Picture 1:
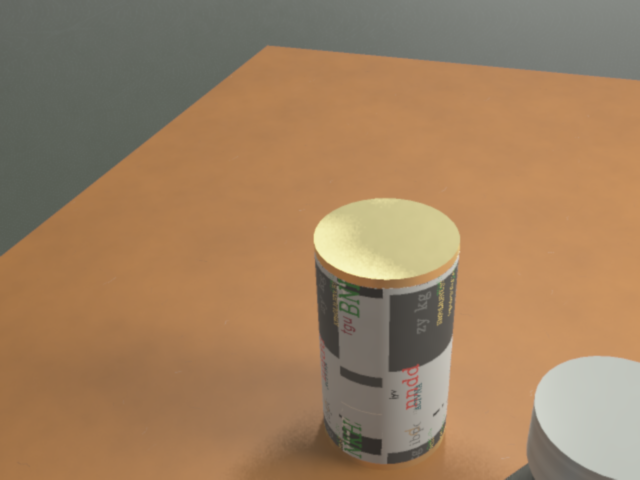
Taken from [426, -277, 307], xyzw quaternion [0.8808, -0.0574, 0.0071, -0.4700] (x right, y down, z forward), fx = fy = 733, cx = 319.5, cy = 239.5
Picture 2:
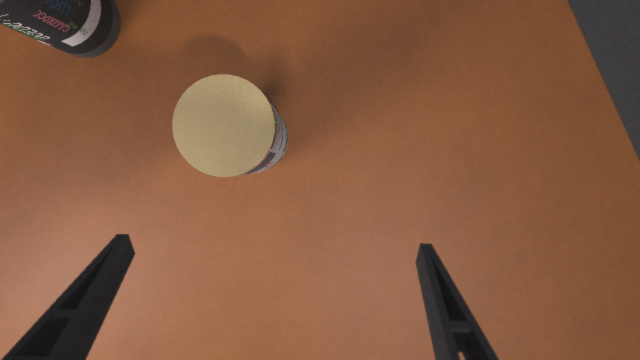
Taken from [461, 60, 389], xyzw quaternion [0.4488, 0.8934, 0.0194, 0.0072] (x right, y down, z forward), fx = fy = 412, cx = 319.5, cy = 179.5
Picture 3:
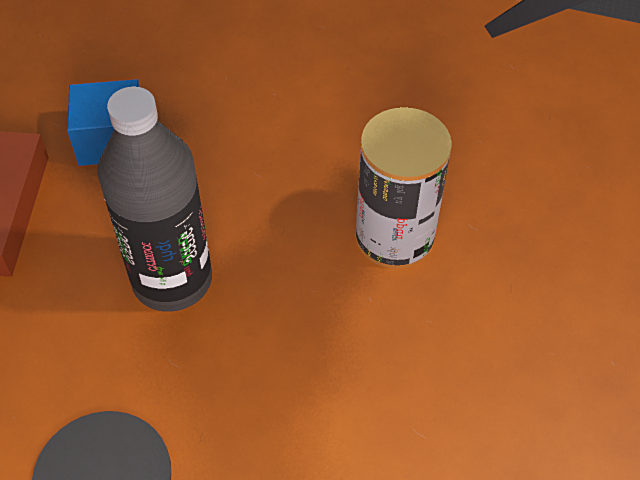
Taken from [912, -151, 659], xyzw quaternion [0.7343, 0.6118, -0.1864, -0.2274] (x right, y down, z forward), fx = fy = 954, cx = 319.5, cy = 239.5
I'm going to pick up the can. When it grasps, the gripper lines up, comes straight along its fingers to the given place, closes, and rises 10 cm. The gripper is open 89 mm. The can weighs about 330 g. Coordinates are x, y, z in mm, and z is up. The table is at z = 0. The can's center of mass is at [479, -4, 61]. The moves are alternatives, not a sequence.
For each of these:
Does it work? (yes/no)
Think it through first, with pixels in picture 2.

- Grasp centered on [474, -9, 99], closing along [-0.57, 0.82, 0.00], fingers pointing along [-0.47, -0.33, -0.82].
Open fingertips: [165, 116] and [293, 120]
Their height above the table: 99 mm
Way in: clear.
The fingers overlap it by 31 mm from their tips.
Width at the pads: 65 mm
Once gripped, the pads press on it head-on.
Weight: about 330 g
Center of mass: [241, 132]
The pads can hold that.
Answer: yes

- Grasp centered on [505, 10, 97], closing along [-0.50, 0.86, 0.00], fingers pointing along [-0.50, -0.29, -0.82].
Open fingertips: [162, 162] and [287, 177]
Their height above the table: 97 mm
Way in: clear.
The fingers overlap it by 12 mm from their tips.
They meet a corner or a slope.
That's too steep for friction to hold.
Answer: no
